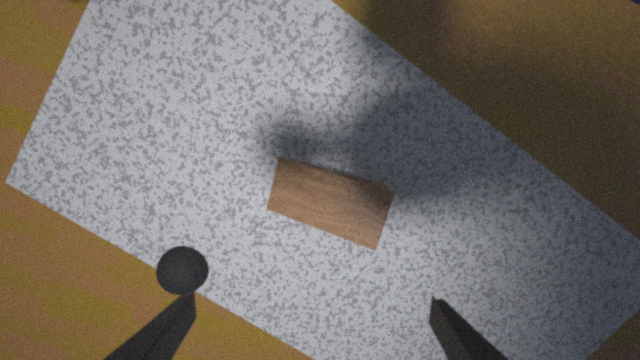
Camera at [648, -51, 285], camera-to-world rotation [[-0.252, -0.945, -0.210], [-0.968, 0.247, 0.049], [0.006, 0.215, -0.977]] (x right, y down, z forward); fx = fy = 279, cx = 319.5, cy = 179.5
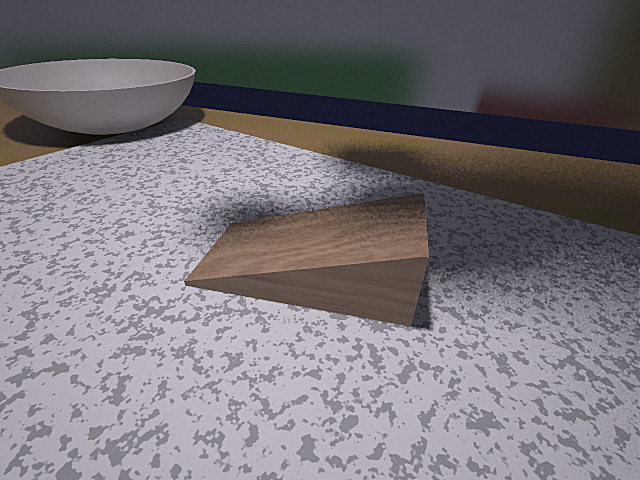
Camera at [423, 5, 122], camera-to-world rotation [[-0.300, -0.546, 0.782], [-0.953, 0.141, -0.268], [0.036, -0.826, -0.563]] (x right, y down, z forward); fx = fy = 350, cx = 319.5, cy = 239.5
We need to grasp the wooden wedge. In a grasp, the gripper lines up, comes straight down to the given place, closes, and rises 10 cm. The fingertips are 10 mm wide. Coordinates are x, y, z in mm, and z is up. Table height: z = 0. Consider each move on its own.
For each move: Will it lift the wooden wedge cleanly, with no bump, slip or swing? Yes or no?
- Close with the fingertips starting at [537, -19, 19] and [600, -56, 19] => Yes
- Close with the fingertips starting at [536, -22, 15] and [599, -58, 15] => Yes
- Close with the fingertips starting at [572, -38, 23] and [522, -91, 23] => No
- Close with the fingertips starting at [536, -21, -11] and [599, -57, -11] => No
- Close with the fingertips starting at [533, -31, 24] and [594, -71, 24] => Yes
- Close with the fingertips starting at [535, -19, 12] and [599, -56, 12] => Yes
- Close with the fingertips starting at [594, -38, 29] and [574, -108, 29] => No
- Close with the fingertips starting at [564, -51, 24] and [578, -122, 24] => No
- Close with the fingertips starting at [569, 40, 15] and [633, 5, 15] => No
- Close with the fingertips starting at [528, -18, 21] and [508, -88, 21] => No
